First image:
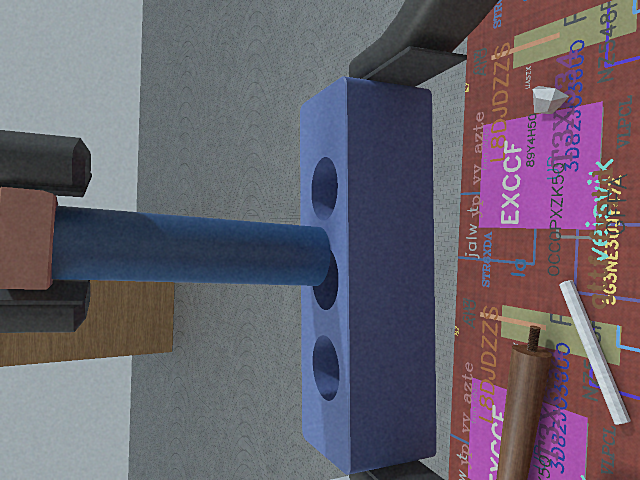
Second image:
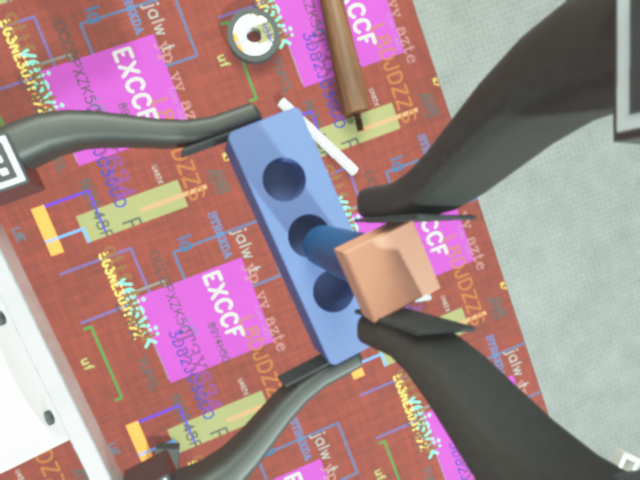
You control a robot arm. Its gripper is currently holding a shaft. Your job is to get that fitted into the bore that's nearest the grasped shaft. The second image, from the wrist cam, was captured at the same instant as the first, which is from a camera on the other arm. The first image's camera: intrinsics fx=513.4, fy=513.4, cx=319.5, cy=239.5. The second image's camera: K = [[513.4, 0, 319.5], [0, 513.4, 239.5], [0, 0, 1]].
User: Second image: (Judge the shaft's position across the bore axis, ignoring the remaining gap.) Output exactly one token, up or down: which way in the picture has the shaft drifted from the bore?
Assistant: down
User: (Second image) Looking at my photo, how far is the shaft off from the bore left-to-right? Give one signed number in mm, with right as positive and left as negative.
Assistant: +5.1 mm
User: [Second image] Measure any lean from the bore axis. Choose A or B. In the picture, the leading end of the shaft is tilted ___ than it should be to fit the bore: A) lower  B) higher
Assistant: B
